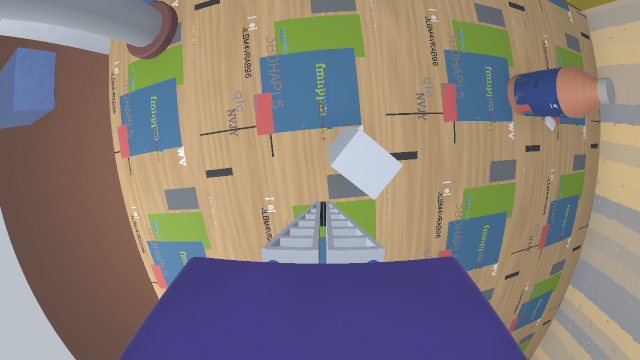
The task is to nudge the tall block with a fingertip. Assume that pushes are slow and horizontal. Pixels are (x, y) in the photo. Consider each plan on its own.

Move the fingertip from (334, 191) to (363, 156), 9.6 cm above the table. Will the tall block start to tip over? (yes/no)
yes

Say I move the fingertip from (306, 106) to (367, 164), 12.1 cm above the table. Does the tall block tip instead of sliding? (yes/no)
yes
